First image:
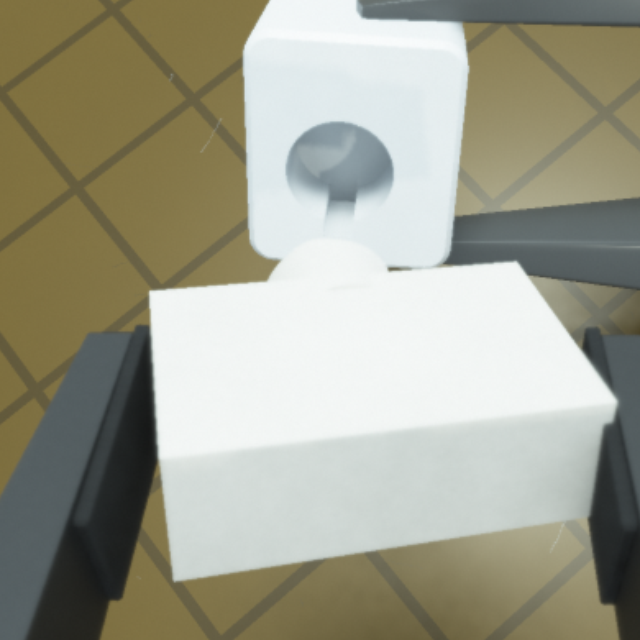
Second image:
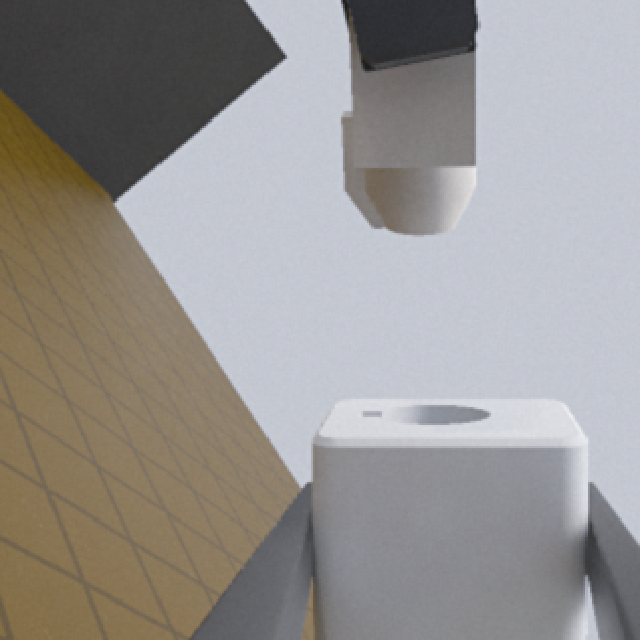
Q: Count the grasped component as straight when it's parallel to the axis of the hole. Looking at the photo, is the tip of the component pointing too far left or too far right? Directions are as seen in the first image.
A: It's pointing too far left.

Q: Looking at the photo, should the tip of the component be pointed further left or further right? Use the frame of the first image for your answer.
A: It should be pointed further right.

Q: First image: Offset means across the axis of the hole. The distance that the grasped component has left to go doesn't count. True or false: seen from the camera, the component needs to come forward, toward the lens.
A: True

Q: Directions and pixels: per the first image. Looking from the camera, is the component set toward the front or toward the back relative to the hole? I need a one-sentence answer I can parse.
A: It is set toward the back.

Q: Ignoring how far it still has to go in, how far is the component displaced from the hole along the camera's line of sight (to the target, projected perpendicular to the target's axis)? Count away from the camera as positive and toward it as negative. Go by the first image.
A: +2.1 mm
